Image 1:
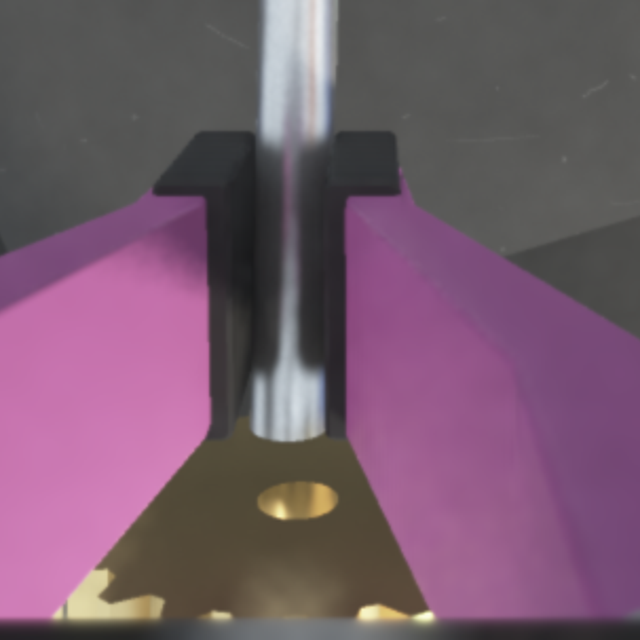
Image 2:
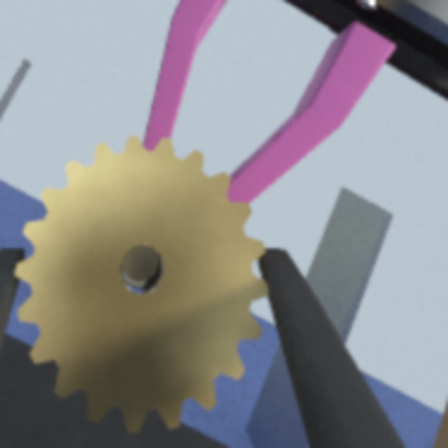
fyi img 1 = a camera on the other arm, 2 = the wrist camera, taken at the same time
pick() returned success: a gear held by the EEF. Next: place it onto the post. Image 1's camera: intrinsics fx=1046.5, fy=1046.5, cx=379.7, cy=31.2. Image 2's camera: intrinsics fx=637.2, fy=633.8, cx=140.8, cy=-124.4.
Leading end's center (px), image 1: (297, 499)
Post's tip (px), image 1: (288, 424)
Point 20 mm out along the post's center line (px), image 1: (284, 602)
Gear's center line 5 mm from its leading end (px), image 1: (297, 543)
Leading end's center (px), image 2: (141, 268)
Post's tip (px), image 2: (140, 259)
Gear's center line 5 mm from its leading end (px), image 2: (142, 268)
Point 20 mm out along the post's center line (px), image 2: (140, 260)
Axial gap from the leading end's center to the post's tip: 8.9 mm
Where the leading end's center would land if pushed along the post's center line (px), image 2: (141, 267)
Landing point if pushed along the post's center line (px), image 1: (299, 421)

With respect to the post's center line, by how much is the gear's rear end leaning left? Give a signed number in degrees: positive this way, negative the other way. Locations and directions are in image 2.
-2

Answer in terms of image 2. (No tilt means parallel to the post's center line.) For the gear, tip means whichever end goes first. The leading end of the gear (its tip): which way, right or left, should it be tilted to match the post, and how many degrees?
Right, 2°

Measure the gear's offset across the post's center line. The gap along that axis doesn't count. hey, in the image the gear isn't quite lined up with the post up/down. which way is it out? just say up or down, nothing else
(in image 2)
down

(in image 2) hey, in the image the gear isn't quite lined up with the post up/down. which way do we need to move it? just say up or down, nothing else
up
